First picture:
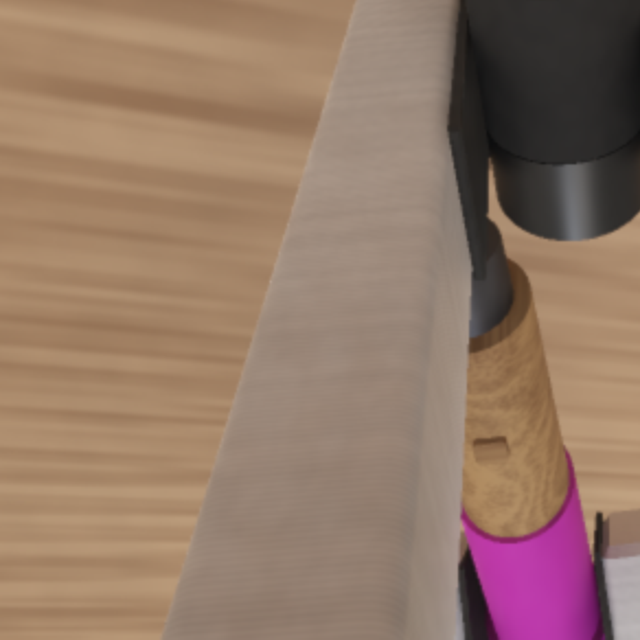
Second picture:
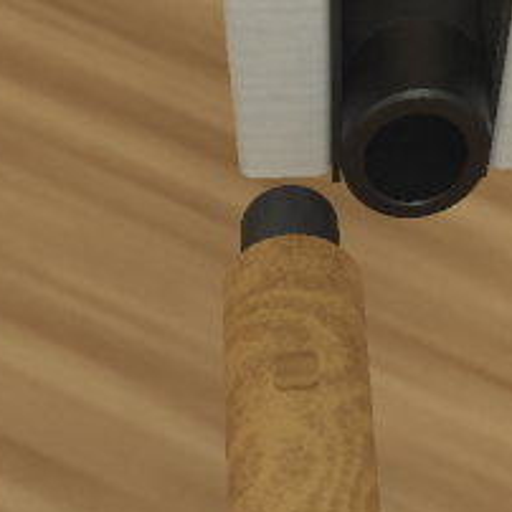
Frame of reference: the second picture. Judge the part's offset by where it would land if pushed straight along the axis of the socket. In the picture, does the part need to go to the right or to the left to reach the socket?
It needs to go to the right.
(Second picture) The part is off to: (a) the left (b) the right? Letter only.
a
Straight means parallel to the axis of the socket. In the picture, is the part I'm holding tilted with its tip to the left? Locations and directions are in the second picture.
Yes
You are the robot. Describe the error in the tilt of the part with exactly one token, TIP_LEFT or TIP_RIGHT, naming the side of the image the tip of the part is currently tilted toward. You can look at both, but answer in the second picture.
TIP_LEFT
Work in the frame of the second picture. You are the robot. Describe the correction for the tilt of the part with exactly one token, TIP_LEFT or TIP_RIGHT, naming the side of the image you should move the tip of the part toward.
TIP_RIGHT
